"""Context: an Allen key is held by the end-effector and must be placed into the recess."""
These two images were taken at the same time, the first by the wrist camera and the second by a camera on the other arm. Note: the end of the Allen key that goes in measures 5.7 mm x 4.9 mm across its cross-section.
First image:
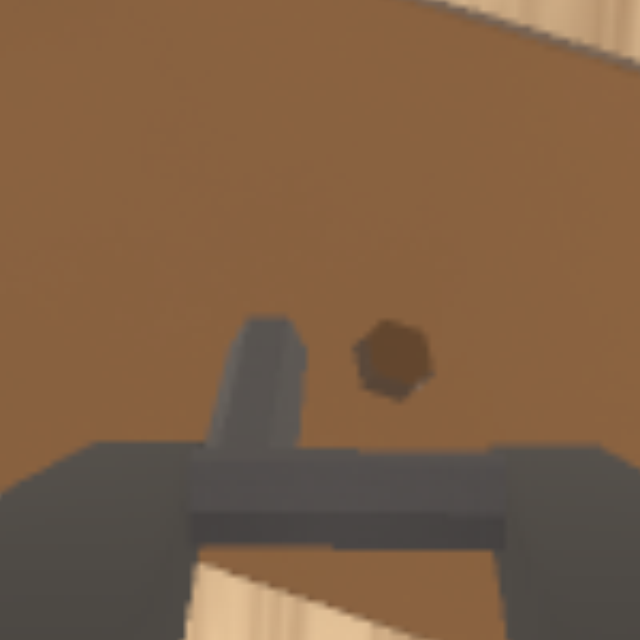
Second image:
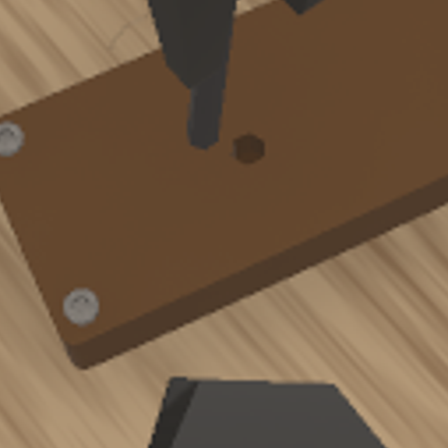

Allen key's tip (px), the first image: [268, 348]
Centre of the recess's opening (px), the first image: [393, 360]
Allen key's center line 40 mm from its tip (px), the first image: [243, 492]
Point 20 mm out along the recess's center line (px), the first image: [354, 410]
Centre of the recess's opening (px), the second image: [248, 149]
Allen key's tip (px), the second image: [202, 137]
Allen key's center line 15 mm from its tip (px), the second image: [207, 87]
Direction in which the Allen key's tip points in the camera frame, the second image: [-0.16, 0.56, 0.81]
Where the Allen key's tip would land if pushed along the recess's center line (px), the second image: [206, 166]
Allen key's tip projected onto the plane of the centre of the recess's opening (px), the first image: [294, 325]
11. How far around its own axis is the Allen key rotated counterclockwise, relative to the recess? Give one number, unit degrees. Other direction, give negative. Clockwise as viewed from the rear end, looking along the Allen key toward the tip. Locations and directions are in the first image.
16
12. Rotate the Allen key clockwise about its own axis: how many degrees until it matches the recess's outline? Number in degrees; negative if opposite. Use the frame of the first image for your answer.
16
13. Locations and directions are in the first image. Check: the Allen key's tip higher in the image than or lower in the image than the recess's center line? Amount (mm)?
Higher, 2.5 mm
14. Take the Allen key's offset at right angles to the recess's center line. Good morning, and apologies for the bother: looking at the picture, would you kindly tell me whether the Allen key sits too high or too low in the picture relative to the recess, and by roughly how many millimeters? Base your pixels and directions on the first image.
Too high, by 2.5 mm
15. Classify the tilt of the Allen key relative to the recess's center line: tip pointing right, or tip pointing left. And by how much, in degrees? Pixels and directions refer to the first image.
Left, 9°
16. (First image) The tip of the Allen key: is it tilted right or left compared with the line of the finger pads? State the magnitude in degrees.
0°
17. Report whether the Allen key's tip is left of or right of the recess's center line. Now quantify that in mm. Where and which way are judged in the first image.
Left, 7.6 mm
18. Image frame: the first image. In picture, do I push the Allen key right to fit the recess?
Yes
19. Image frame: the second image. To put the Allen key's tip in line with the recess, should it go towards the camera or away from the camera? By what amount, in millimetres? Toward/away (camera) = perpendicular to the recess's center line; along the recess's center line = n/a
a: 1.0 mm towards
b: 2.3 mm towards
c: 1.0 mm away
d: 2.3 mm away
d
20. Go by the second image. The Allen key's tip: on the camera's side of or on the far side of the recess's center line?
Camera's side
